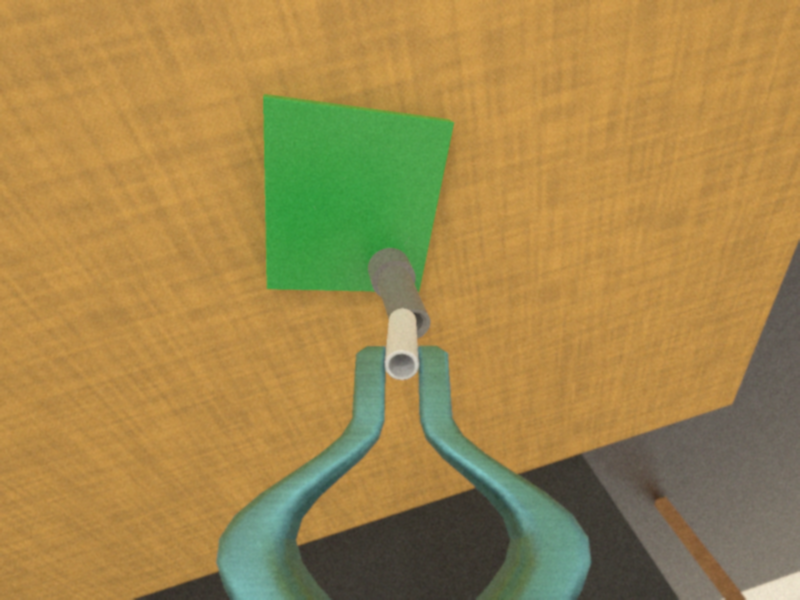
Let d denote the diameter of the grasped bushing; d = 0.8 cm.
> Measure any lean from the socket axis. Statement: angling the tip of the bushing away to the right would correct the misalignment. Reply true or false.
false

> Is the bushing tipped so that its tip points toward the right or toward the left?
Its tip points toward the right.

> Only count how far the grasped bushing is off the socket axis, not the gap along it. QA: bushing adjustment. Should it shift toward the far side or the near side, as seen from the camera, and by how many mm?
Far side, 7 mm

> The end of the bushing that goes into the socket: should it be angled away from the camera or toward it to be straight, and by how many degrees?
Toward the camera, 16.5°

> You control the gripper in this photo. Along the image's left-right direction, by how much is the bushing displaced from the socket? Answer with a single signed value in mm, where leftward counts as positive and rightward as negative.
+2 mm

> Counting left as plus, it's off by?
2 mm
